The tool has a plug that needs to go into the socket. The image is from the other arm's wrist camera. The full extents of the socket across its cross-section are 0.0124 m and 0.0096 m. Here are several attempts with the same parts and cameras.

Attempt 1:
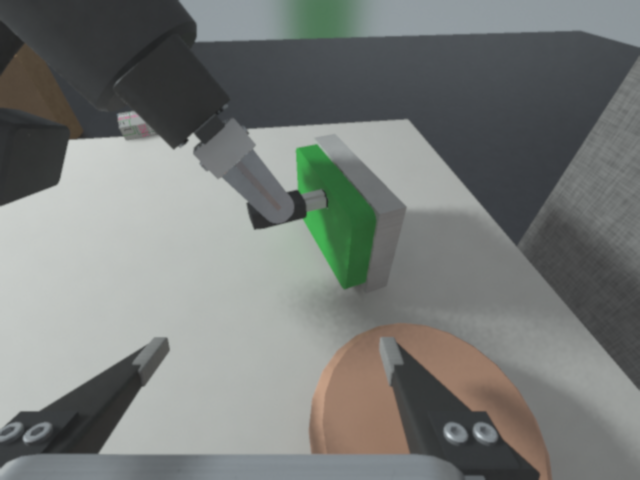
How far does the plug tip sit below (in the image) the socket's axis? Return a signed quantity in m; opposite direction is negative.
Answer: -0.0003
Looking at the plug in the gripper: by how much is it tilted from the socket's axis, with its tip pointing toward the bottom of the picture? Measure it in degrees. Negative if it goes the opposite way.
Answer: 0
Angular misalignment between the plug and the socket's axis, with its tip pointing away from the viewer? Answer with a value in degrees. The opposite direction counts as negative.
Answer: 0
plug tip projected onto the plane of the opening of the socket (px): (324, 198)
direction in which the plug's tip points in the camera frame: [0.92, -0.26, 0.28]
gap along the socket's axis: 0.0009 m

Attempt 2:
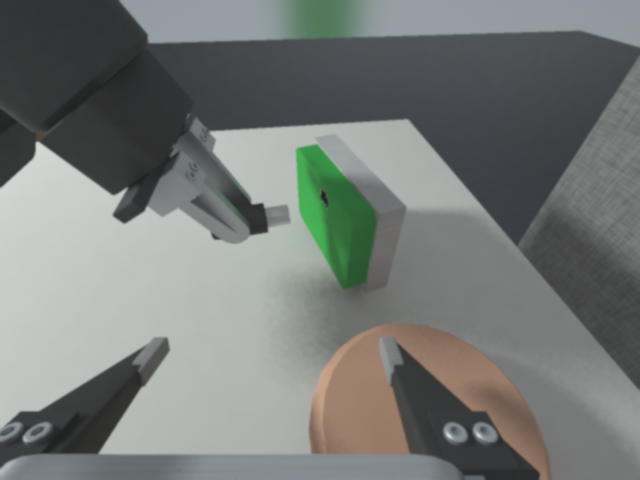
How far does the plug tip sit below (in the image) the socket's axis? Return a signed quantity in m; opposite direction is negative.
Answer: 0.0043
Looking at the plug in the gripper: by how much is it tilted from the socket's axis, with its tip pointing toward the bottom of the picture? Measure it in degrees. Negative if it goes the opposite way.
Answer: 5
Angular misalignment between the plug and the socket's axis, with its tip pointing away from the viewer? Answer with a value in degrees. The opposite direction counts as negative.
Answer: -7
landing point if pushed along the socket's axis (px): (324, 205)
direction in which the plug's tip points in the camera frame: [0.97, -0.17, 0.16]
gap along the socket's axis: 0.0256 m

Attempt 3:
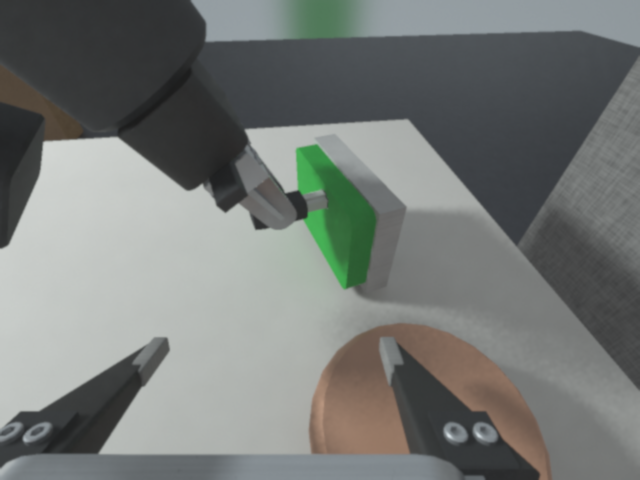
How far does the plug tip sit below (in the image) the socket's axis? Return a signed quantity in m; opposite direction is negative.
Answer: 0.0002
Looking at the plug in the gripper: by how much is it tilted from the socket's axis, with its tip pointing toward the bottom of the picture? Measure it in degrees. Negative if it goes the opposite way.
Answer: 0
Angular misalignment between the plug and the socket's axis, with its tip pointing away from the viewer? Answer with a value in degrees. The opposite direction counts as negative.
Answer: 0
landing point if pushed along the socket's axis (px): (324, 198)
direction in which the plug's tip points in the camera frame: [0.92, -0.26, 0.28]
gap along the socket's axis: 0.0002 m

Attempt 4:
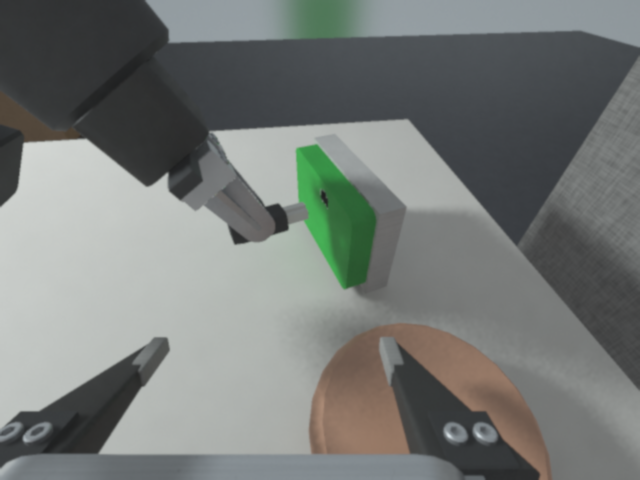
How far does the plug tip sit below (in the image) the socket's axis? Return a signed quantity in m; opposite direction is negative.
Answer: 0.0046
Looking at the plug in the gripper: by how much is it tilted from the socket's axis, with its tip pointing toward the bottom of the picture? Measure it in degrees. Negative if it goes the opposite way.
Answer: -1
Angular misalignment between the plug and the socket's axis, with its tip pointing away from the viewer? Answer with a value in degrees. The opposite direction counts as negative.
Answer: 2
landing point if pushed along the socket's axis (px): (326, 205)
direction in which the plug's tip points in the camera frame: [0.90, -0.29, 0.32]
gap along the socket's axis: 0.0152 m

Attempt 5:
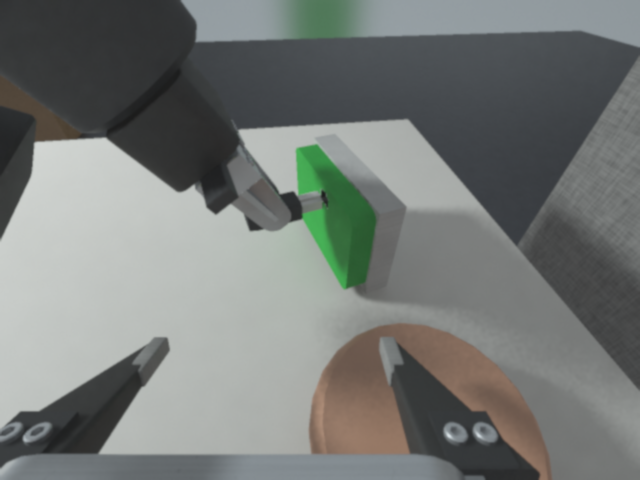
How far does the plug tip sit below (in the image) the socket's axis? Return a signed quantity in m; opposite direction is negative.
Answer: 0.0000
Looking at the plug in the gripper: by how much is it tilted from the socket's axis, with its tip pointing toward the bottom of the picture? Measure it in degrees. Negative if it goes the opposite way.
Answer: 0
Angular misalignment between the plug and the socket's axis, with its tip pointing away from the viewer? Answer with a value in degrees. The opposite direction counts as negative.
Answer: 0
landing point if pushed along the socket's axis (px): (324, 198)
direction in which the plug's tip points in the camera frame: [0.92, -0.26, 0.28]
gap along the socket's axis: 0.0038 m

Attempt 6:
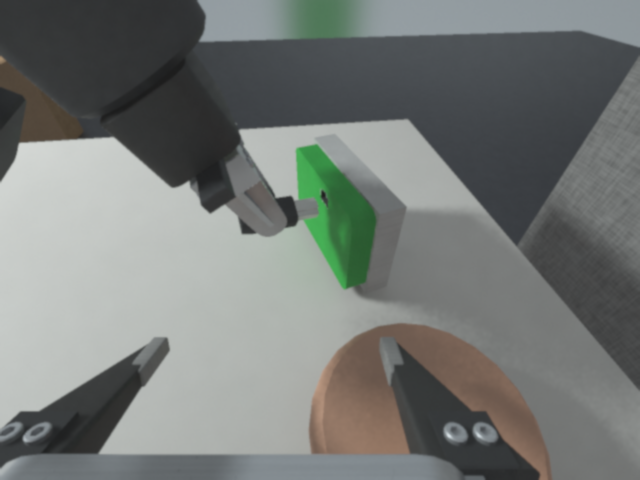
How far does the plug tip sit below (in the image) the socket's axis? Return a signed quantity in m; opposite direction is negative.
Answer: 0.0042
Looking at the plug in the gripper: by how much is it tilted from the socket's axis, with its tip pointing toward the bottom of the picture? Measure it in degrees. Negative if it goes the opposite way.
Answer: 4
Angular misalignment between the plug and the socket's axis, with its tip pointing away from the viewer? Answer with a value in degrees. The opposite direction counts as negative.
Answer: 2
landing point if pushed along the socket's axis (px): (327, 204)
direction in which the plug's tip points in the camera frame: [0.93, -0.19, 0.32]
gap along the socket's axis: 0.0083 m

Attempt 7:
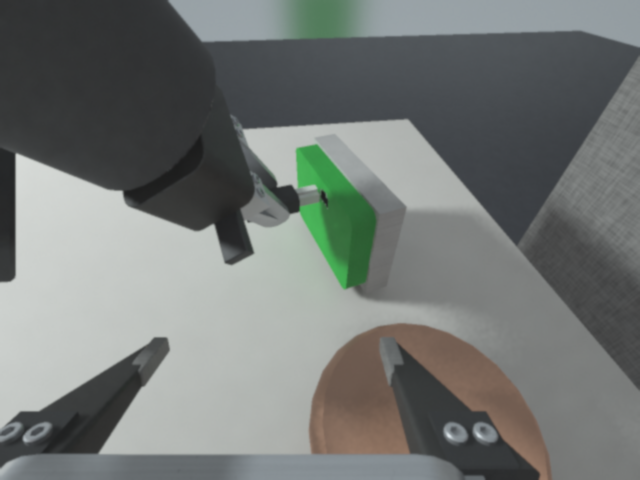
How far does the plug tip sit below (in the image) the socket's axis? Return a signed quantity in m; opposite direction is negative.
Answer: -0.0045
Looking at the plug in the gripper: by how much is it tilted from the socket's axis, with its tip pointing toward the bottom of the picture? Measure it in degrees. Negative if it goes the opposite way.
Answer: 1
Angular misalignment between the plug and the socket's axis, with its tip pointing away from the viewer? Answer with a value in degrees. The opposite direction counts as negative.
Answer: 1
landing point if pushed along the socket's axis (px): (320, 192)
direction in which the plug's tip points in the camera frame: [0.92, -0.25, 0.29]
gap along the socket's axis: 0.0031 m

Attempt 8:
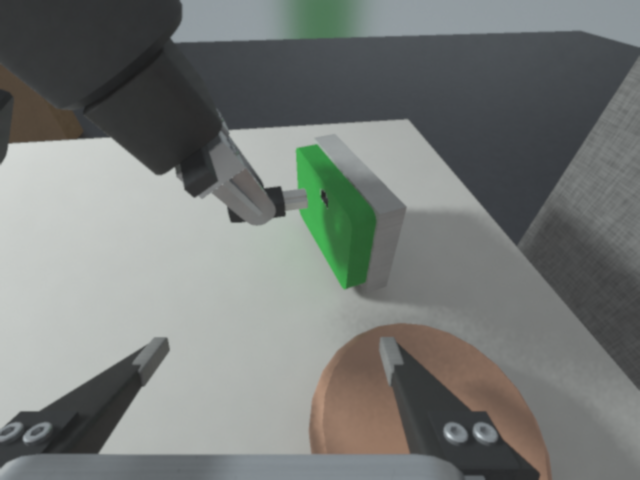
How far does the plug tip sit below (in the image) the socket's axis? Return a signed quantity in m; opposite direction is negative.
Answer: -0.0031
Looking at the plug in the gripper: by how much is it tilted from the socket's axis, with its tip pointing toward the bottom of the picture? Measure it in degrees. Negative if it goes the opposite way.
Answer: 6
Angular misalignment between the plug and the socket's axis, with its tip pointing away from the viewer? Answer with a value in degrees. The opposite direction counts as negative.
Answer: -7
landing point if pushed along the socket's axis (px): (324, 193)
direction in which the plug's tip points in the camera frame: [0.97, -0.15, 0.17]
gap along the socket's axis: 0.0128 m
